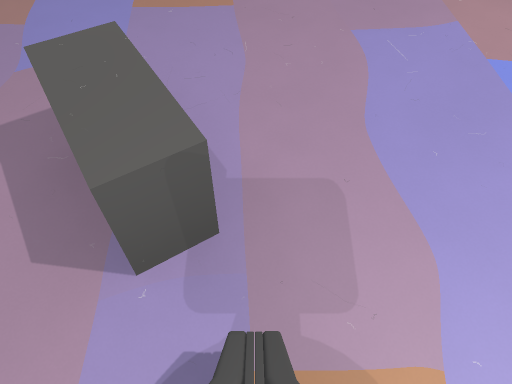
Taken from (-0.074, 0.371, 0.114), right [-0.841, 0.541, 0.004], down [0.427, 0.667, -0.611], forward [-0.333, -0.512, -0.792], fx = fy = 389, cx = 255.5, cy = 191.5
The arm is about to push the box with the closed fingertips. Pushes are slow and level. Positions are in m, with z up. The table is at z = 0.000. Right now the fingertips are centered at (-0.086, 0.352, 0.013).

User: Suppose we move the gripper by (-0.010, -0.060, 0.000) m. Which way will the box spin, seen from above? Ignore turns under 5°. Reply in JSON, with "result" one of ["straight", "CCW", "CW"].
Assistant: {"result": "CCW"}
